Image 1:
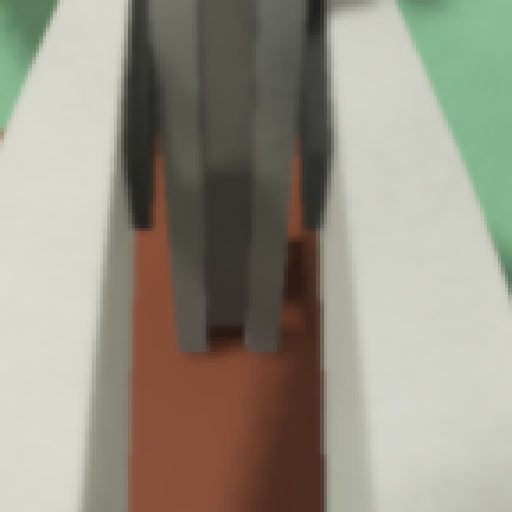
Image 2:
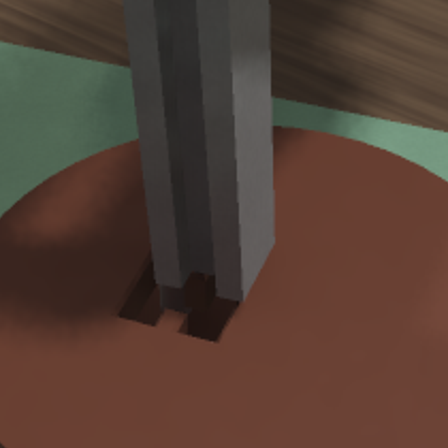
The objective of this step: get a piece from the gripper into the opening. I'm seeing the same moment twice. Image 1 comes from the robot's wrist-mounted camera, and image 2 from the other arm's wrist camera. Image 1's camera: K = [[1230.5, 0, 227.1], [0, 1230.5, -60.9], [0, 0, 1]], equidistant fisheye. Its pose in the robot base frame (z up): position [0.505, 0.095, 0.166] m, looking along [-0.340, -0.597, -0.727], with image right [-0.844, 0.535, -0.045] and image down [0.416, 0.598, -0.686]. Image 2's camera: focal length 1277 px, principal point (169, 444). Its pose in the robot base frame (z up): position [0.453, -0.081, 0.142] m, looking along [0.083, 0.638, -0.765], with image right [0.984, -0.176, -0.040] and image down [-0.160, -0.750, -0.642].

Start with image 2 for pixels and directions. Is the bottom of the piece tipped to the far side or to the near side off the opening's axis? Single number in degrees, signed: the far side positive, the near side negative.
-1.2
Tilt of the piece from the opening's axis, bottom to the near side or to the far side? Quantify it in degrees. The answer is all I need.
1.2 degrees to the near side
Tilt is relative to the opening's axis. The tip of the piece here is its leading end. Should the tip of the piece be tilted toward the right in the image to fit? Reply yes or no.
no
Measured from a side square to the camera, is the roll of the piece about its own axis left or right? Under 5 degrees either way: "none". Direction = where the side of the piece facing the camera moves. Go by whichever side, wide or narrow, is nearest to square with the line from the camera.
left
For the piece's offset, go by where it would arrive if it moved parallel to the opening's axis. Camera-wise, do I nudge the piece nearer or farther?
nearer
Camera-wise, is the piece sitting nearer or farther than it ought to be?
farther
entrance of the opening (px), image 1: (249, 286)
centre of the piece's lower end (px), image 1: (227, 307)
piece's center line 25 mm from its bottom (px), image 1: (227, 199)
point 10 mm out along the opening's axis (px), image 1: (247, 246)
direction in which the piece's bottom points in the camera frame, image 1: [0.00, 0.68, 0.73]
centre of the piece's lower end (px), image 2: (215, 262)
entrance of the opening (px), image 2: (185, 291)
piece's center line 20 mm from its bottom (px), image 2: (206, 128)
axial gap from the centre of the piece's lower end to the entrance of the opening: 2.2 mm
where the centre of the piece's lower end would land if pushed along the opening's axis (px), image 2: (216, 276)
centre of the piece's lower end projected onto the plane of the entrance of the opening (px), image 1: (228, 315)
